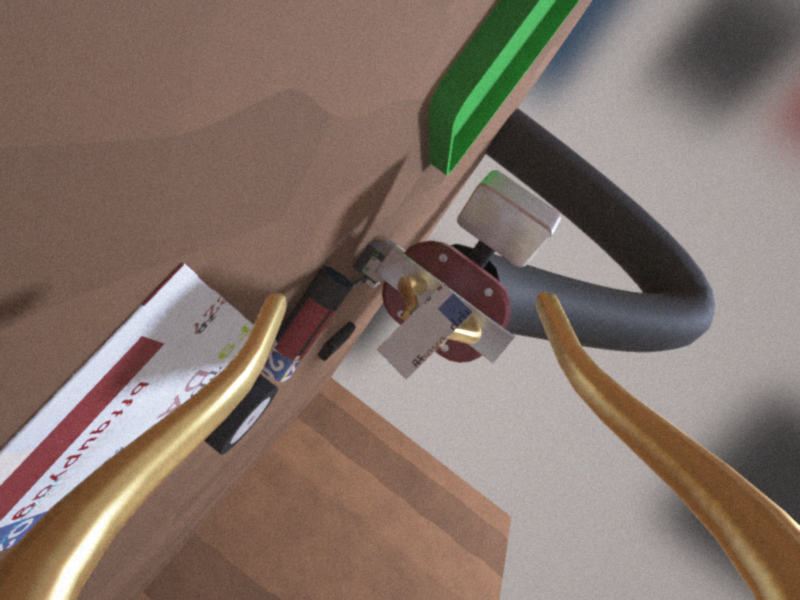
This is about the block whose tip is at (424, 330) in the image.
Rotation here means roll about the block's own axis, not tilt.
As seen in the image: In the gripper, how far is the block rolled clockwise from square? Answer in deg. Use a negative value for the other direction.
7
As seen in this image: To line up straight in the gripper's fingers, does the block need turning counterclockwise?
yes
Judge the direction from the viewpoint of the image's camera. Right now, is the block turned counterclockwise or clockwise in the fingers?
clockwise
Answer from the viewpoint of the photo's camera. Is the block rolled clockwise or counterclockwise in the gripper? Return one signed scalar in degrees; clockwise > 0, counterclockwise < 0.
7
